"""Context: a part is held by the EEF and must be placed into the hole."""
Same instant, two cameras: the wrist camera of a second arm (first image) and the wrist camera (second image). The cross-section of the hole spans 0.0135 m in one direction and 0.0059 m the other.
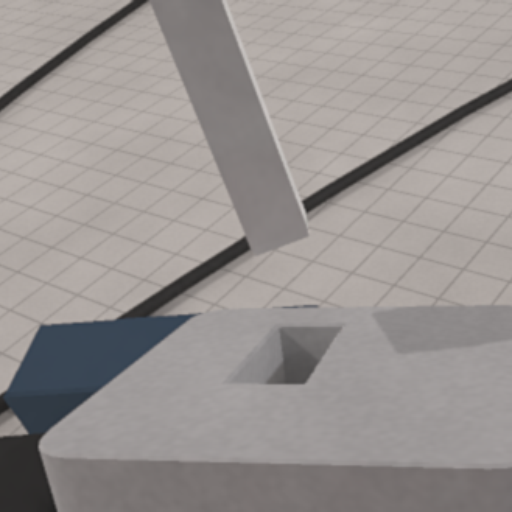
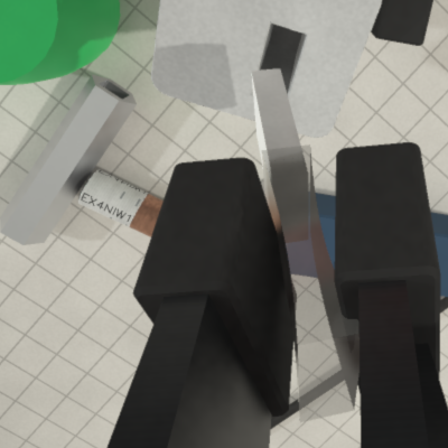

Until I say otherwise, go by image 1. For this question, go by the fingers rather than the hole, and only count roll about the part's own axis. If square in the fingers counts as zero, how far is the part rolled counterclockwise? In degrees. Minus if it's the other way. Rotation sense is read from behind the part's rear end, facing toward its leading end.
-10

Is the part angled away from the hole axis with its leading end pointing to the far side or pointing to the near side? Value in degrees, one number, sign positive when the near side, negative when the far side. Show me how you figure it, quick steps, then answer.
If it were straight, the part would be seen about 79° from end-on
It's seen about 84° from end-on
Its rear end leans 84 - 79 = 5° to the far side, so its leading end points to the near side
So: +5

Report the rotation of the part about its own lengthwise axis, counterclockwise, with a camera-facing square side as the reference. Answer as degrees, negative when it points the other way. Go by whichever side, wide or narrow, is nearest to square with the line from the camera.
-3

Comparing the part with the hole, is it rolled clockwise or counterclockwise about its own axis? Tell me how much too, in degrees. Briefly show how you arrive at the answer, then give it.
Across its leading end, its midline runs from (259, 246) to (308, 228)
Matched to the hole, that would run from (261, 244) to (307, 229)
So it's rolled about 16° counterclockwise
So: 16 degrees counterclockwise

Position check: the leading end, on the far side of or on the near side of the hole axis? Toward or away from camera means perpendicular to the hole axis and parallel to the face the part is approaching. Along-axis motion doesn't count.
far side
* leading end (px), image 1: (283, 237)
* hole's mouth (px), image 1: (289, 350)
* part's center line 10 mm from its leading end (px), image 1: (231, 103)
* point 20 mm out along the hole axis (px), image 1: (256, 74)
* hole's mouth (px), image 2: (278, 66)
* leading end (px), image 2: (267, 101)
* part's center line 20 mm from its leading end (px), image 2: (287, 193)
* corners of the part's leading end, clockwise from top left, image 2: (251, 71), (279, 68), (281, 128), (256, 131)
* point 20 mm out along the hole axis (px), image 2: (259, 136)
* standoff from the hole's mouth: 8.7 mm
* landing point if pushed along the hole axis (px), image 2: (275, 73)
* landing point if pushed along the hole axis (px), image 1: (296, 343)

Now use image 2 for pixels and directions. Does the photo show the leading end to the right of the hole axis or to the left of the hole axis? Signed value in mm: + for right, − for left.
-0.2
